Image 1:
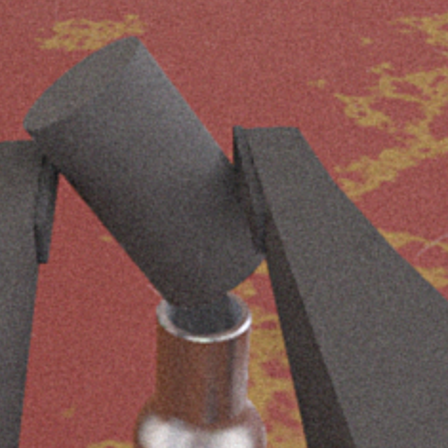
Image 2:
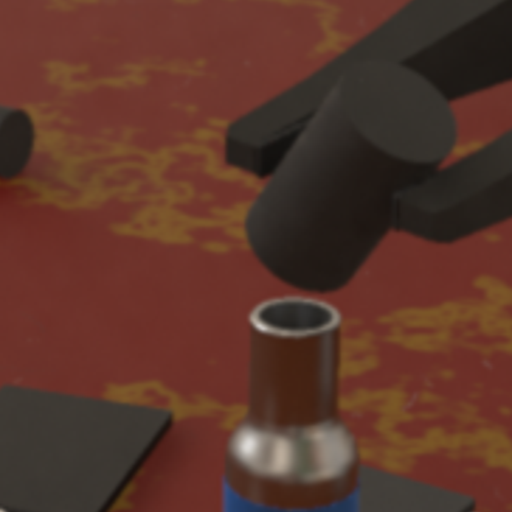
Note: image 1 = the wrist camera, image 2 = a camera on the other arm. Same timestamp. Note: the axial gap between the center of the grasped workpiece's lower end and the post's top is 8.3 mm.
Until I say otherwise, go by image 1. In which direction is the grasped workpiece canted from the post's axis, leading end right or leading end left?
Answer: right
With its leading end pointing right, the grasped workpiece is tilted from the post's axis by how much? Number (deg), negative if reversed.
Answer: 36
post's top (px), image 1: (203, 311)
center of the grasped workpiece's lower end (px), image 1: (219, 260)
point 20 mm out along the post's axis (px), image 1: (209, 157)
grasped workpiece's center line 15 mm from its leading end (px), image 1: (140, 159)
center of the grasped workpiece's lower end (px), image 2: (300, 243)
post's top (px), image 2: (295, 315)
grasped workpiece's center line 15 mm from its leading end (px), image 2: (356, 167)
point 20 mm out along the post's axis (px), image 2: (299, 159)
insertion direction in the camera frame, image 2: [-0.01, 0.95, 0.30]
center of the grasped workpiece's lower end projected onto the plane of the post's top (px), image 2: (298, 307)
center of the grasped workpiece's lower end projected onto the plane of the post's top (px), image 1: (217, 322)
